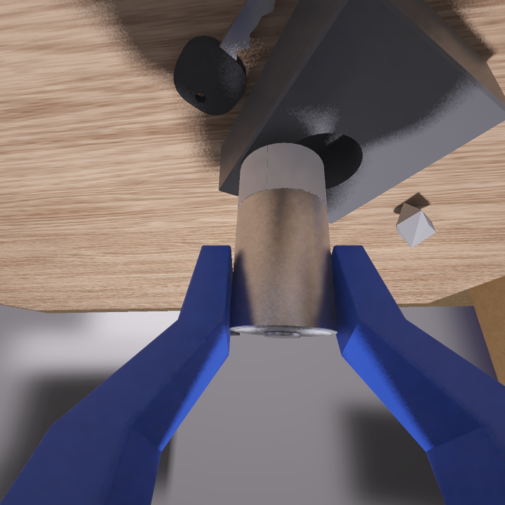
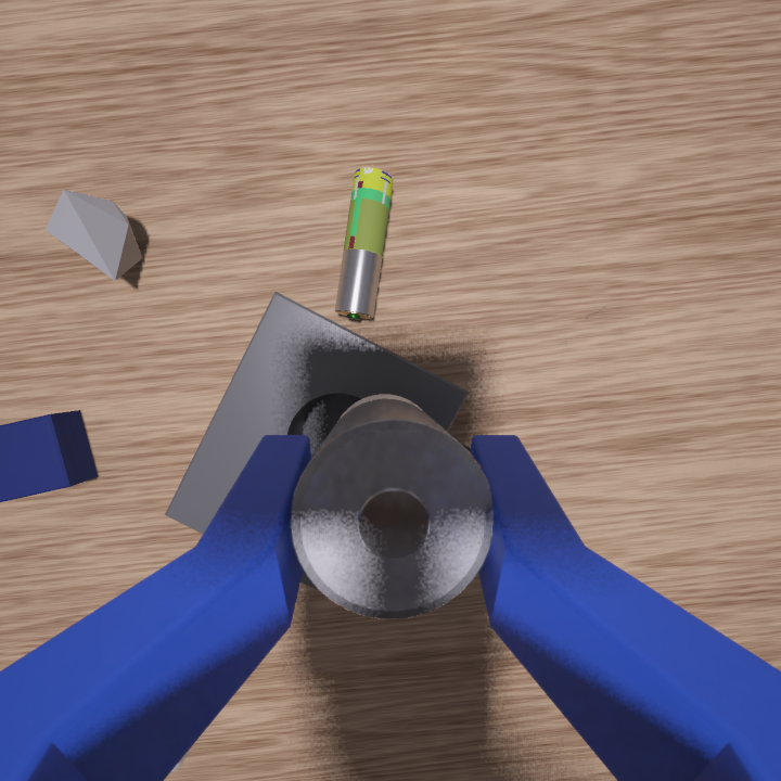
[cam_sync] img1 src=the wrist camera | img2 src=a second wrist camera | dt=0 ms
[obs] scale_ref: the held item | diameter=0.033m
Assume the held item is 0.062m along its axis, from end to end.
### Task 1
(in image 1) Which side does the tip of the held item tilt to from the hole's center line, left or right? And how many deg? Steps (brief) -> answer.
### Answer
Tip at (281, 174)
50 mm back along its center line: (281, 297)
If it were straight, that would be at (288, 297)
The difference has a component of 6.1 px left
At about 3.06 px/mm, that's 6.1 / 3.06 = 2.0 mm
Its rear end leans asin(2.0 / 50) = 2° that way, so its tip points right
=> 2° right
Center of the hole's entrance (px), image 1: (318, 166)
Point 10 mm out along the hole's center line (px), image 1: (320, 187)
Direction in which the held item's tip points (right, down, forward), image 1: [0.04, -0.93, 0.38]
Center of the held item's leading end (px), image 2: (384, 446)
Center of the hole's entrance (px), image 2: (337, 444)
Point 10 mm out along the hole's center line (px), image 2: (333, 451)
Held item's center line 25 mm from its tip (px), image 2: (386, 465)
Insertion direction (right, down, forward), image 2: [0.00, -0.06, 1.00]
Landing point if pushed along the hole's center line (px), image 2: (384, 444)
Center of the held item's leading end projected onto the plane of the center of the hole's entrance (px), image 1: (281, 167)
